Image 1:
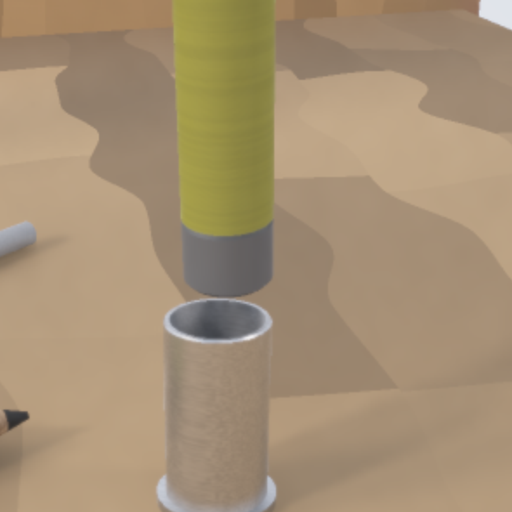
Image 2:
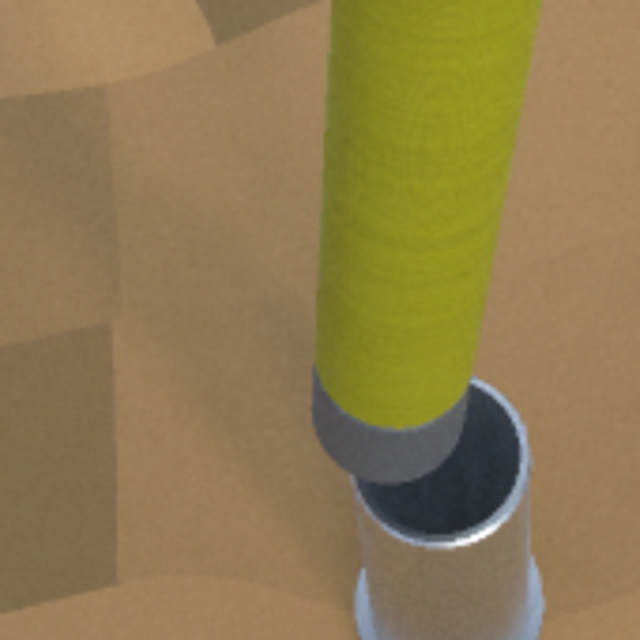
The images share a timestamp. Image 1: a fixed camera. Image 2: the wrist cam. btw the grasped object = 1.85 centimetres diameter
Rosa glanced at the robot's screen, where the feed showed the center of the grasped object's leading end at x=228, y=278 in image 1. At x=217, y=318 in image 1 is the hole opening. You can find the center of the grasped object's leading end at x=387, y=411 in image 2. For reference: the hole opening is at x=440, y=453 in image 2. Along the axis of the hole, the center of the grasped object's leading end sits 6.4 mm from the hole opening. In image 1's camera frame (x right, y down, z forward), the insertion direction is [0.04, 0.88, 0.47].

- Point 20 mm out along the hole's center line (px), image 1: x=217, y=225
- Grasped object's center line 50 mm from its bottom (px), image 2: x=417, y=160
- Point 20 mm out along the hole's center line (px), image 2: x=435, y=365
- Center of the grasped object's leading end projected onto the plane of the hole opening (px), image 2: x=390, y=437
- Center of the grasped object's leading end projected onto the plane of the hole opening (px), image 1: x=227, y=306
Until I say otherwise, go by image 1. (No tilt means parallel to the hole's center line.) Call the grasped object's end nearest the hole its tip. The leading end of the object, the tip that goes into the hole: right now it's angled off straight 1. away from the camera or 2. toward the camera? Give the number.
1
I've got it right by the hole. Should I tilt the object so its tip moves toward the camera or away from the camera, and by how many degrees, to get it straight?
Tip toward the camera, 6.3°
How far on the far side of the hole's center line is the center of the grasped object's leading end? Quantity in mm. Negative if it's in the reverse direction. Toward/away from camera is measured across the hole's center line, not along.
6.1
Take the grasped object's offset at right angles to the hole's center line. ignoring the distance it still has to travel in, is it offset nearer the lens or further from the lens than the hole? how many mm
further from the lens, 6.1 mm
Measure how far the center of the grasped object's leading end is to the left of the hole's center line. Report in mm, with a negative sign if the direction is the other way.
-2.2
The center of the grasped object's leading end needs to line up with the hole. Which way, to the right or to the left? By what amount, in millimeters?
Left, 2.2 mm
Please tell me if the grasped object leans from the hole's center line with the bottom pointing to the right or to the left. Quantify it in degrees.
Right, 1.4°
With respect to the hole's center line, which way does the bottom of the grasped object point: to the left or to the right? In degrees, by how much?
Right, 1.4°
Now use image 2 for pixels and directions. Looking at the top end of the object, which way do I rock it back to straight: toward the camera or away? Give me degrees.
Away from the camera, 1.8°
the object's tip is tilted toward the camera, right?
no
